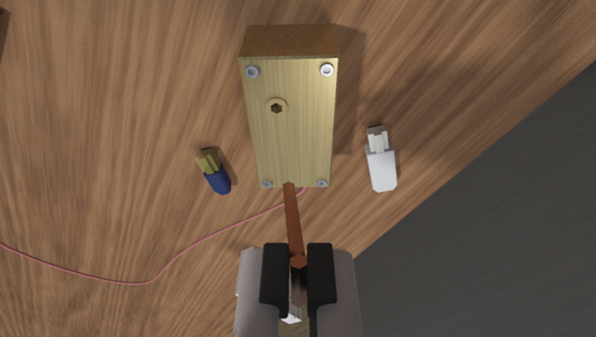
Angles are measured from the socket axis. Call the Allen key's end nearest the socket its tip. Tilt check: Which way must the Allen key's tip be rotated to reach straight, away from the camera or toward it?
The tip must be rotated 14° toward the camera.
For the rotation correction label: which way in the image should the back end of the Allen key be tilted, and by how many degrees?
Left, 4°
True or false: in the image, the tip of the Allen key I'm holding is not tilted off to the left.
False
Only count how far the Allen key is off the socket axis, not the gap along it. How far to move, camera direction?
7.0 mm toward the camera.
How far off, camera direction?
7.0 mm too far from the camera.
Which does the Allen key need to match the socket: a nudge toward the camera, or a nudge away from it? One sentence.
It needs a nudge toward the camera.
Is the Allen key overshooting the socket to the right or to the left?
right
